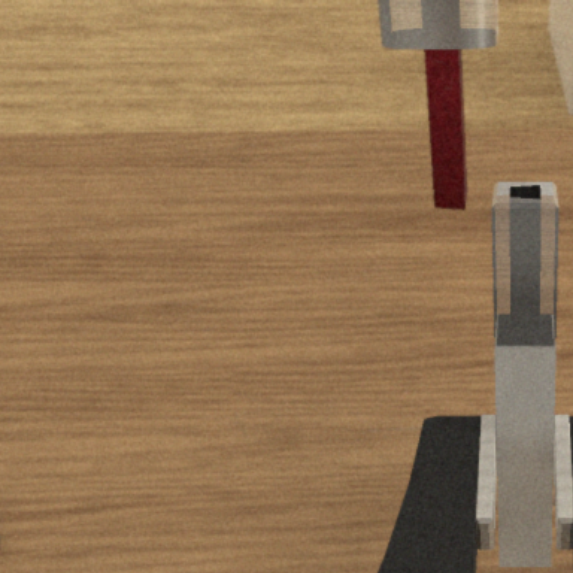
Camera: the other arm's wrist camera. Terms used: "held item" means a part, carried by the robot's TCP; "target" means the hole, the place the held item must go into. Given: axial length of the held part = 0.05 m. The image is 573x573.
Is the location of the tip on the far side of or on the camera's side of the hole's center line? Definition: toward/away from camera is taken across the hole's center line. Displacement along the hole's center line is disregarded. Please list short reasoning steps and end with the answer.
Tip at [451, 201], hole at [525, 191]
Gap along the axis ≈ 0.7 mm
Pushed straight in, it lands at [451, 210]
Its miss has a component of 17.6 px towards the camera
Scale that way ≈ 3.07 px/mm
Offset = 17.6 / 3.07 = 5.7 mm
=> camera's side

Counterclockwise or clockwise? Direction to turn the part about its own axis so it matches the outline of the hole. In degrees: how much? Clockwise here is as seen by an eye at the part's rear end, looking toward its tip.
clockwise, 1°

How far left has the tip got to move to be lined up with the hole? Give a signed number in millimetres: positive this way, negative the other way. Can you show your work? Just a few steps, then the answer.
Tip at [451, 201], hole at [525, 191]
Gap along the axis ≈ 0.7 mm
Pushed straight in, it lands at [451, 210]
Its miss has a component of 73.9 px left
Scale that way ≈ 11.5 px/mm
Offset = 73.9 / 11.5 = 6.4 mm
=> -6.4
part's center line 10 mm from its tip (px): [444, 71]
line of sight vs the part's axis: 73°
